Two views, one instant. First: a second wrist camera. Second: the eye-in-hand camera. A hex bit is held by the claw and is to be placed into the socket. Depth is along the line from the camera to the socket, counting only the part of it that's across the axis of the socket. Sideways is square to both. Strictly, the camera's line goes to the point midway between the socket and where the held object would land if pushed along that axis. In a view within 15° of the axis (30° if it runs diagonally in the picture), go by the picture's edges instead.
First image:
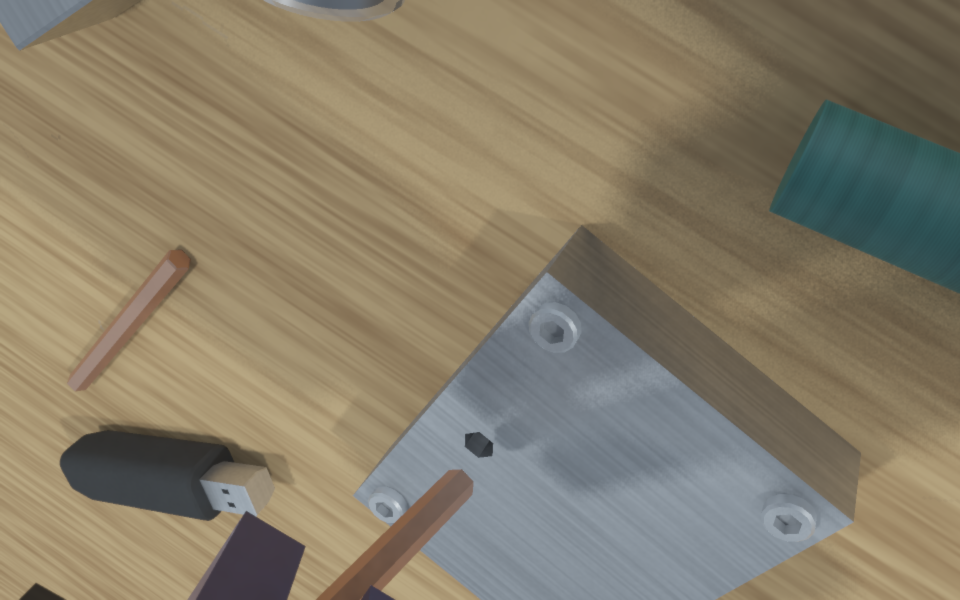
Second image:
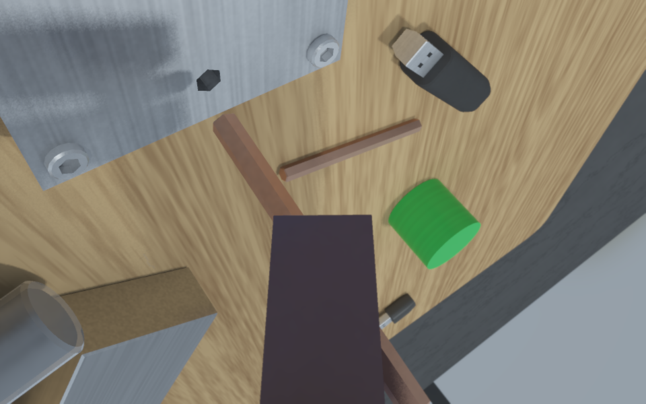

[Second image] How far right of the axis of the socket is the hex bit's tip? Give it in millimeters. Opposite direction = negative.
-2
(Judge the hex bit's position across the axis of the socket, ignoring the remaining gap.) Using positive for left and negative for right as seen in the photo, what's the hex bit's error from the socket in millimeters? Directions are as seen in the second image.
+2 mm
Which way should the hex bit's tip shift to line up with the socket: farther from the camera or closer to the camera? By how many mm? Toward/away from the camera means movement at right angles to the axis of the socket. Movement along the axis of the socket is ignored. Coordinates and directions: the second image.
1 mm farther
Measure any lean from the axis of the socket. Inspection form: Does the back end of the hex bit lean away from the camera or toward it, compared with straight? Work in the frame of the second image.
The back end leans 9° away from the camera.
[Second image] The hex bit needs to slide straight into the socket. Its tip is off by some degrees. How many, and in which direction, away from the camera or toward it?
9 degrees, toward the camera.
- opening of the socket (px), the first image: (478, 445)
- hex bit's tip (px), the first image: (461, 481)
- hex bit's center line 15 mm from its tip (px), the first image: (398, 545)
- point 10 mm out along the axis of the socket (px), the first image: (450, 488)
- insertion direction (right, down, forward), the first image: [0.40, -0.50, 0.76]
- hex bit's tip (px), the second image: (222, 121)
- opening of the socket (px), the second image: (208, 80)
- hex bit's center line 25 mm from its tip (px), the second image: (302, 239)
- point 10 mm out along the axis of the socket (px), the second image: (237, 116)
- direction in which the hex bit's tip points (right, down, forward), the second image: [-0.55, -0.79, 0.27]
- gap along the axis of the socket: 10 mm
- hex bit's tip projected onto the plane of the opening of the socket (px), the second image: (194, 84)
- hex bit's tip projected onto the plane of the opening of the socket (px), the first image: (489, 437)
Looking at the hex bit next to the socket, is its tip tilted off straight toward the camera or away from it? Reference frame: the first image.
Its tip is tilted off away from the camera.
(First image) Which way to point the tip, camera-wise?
Toward the camera.
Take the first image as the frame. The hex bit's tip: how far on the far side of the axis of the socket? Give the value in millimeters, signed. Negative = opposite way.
-3
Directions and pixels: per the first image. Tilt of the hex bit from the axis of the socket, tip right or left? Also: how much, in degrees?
9 degrees right
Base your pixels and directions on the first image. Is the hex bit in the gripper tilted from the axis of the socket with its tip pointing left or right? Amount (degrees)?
9 degrees right
